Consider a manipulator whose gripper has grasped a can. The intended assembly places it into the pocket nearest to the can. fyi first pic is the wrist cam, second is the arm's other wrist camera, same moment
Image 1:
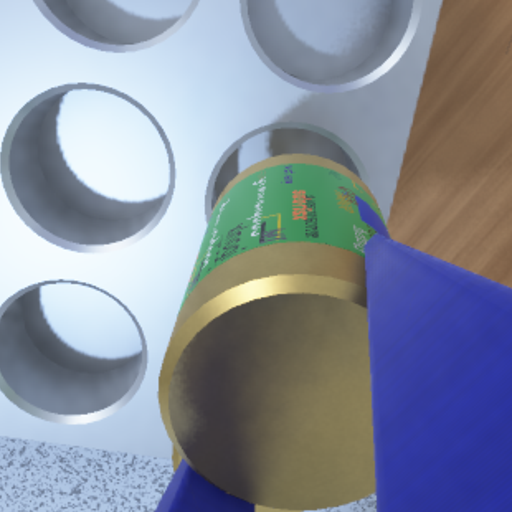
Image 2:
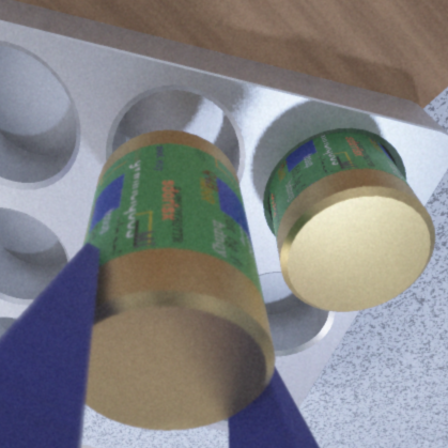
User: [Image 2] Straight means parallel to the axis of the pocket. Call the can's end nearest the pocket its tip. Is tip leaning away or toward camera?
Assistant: toward

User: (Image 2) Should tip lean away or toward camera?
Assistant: away

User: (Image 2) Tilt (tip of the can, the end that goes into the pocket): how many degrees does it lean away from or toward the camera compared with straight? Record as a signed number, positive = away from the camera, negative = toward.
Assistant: -3°

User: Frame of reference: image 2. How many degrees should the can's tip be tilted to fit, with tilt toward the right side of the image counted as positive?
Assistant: 6°

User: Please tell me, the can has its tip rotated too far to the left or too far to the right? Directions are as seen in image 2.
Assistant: Too far to the left.

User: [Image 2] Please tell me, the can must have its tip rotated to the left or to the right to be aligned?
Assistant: To the right.
